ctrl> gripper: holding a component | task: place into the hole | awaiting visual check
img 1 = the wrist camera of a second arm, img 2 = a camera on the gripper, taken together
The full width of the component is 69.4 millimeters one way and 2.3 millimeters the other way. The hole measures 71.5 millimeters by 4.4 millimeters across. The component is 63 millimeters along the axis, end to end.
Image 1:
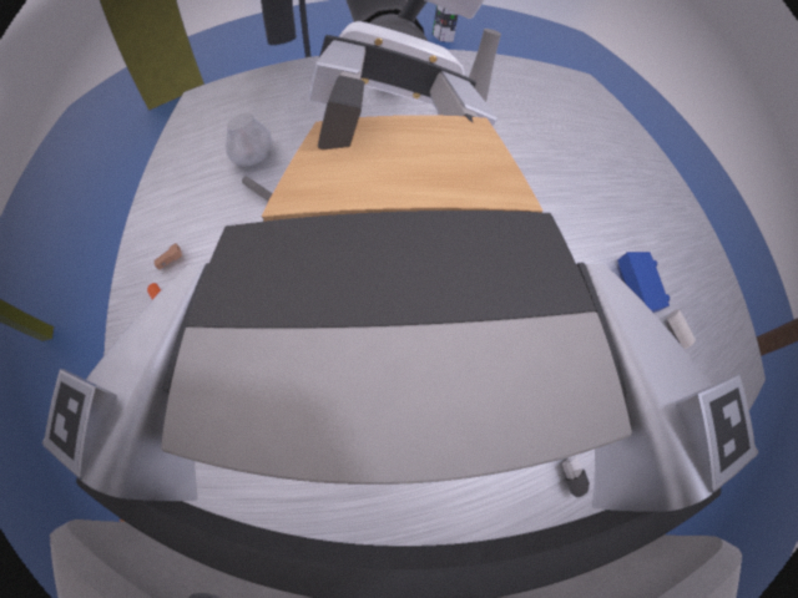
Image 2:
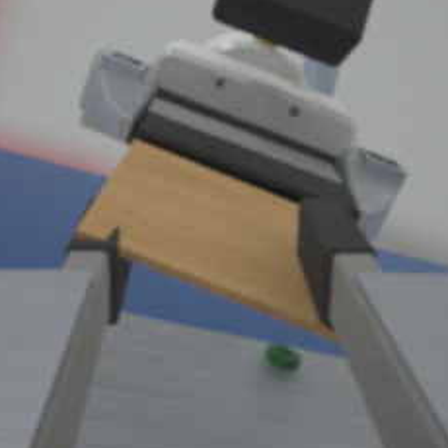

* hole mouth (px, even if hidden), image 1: (386, 227)
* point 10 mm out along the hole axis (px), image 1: (386, 199)
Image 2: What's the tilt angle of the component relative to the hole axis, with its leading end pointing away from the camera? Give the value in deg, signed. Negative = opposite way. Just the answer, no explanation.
-1
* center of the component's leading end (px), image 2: (237, 184)
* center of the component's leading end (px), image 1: (401, 211)
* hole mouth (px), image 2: (246, 183)
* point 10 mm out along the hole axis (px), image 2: (248, 194)
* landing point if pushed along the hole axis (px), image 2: (236, 178)
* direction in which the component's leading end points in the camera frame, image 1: [0.01, 0.79, -0.61]
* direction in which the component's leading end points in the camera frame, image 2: [0.09, -0.25, 0.96]
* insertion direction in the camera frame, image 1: [0.05, 0.82, -0.57]
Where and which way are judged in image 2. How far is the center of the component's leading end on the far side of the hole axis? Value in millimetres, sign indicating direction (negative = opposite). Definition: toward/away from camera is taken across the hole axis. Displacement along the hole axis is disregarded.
-2.0
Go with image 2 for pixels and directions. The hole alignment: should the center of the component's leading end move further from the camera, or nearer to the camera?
further
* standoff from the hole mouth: 4.8 mm
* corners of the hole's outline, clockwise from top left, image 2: (143, 137), (352, 216), (346, 228), (138, 150)
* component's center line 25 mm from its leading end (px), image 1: (401, 160)
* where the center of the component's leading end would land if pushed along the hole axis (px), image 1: (402, 226)
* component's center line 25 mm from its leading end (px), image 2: (235, 218)
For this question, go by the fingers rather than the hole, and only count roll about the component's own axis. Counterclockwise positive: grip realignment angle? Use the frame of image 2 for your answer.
+21°
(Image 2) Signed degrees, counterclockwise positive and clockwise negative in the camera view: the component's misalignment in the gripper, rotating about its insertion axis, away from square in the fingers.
-21°
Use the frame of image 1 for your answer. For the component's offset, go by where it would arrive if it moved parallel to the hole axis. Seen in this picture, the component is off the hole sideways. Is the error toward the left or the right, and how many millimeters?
Toward the right, 3.5 mm
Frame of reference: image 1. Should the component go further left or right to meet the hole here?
left
